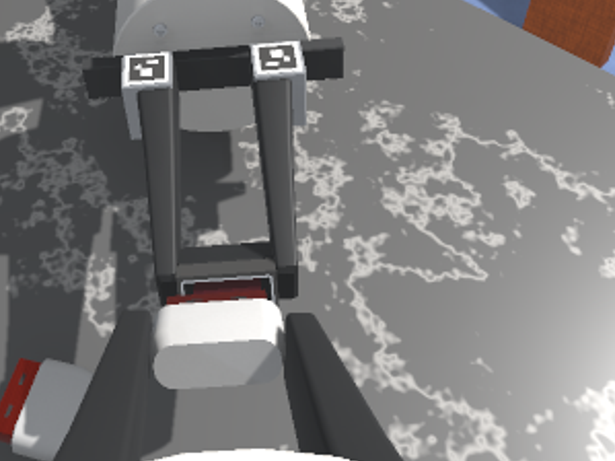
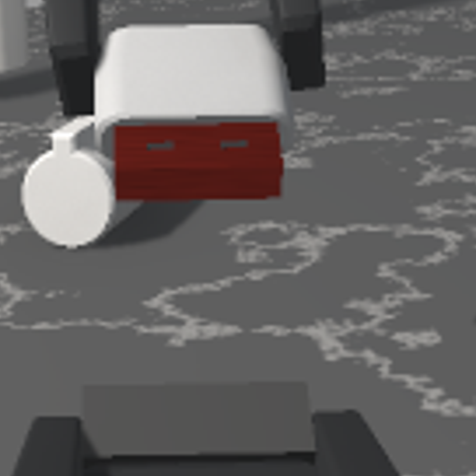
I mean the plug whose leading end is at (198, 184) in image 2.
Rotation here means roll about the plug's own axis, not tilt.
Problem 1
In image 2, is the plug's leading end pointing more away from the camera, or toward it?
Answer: toward
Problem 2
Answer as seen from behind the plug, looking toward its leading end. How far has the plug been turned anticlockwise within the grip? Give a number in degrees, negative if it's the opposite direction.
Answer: 6
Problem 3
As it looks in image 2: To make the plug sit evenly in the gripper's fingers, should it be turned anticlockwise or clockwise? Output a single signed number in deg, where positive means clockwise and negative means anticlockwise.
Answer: -6
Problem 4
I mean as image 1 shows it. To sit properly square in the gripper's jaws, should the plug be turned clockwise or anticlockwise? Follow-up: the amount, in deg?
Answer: 6° clockwise
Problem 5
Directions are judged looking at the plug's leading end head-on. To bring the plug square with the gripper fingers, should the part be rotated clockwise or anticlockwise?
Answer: anticlockwise
